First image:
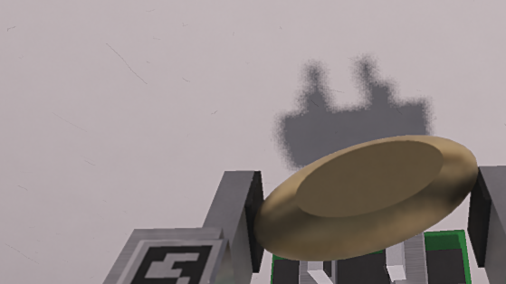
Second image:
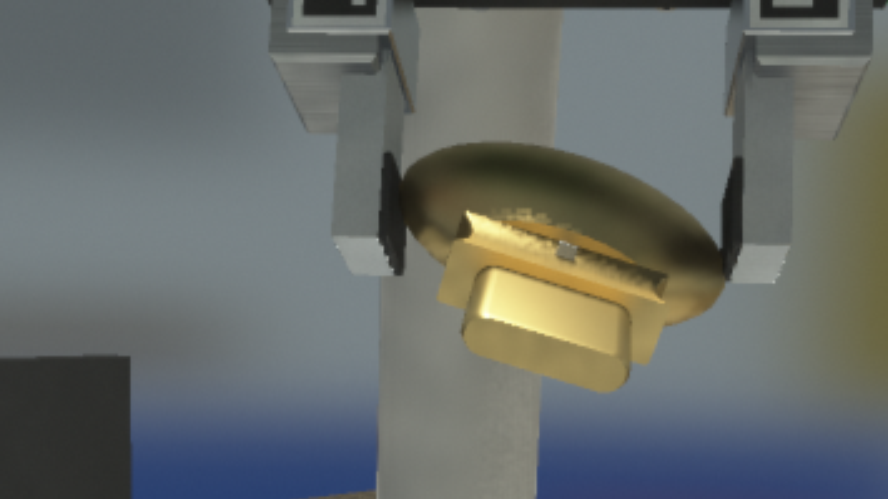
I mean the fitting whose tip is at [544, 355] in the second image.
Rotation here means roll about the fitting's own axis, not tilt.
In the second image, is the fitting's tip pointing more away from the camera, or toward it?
toward
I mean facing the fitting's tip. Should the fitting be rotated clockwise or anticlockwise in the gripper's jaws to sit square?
anticlockwise
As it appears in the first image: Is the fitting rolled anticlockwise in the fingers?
yes
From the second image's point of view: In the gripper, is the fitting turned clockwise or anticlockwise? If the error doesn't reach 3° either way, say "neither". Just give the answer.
clockwise
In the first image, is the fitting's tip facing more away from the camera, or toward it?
away
